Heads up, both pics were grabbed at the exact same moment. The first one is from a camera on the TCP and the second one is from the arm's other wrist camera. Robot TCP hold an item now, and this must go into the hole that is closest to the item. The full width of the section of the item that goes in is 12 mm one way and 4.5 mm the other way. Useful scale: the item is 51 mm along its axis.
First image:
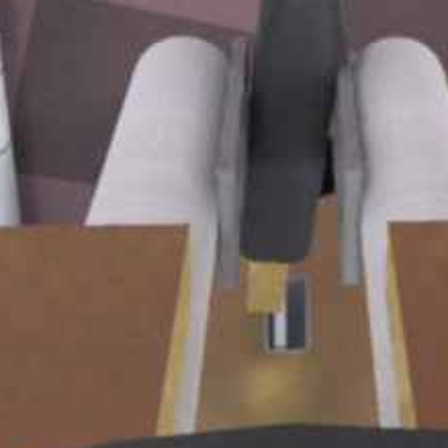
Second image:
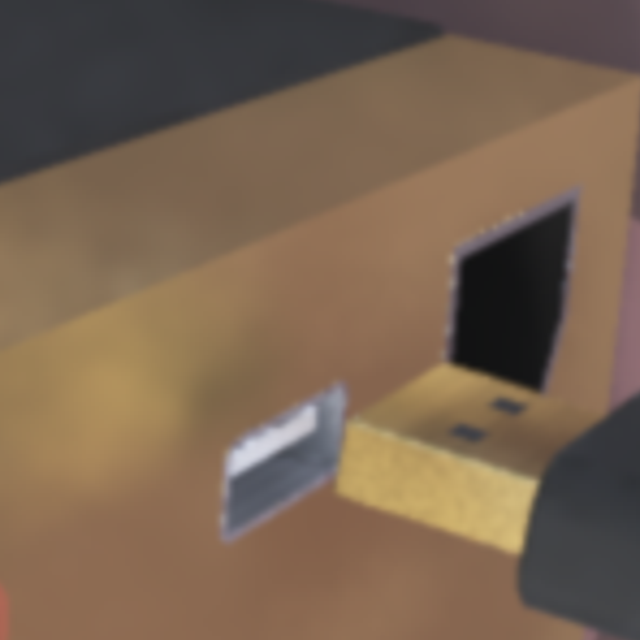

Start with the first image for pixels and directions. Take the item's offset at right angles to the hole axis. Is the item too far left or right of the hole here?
left

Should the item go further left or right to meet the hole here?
right

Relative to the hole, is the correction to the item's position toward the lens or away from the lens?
Toward the lens

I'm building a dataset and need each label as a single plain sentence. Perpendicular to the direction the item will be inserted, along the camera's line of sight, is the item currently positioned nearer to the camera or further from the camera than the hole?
It is positioned further from the camera.

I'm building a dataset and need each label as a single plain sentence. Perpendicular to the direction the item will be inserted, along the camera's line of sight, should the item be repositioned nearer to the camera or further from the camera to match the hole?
It should be repositioned nearer to the camera.

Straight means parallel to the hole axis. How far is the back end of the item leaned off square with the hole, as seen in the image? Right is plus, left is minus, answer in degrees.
6°
